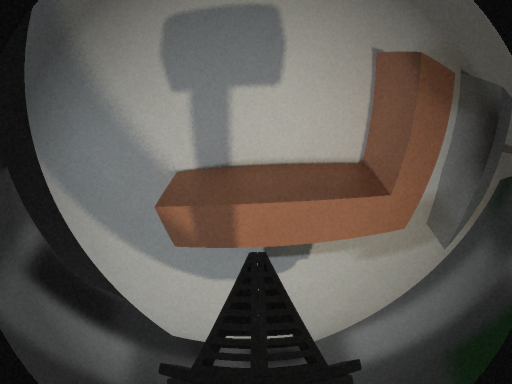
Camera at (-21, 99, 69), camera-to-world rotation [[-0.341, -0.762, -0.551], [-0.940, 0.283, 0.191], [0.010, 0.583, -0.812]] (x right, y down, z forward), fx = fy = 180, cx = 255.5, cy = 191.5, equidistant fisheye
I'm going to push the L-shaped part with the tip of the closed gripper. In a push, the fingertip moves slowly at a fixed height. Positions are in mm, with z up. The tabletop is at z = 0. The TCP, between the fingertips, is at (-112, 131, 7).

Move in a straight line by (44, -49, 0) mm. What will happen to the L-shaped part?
It slides along with almost no turn.
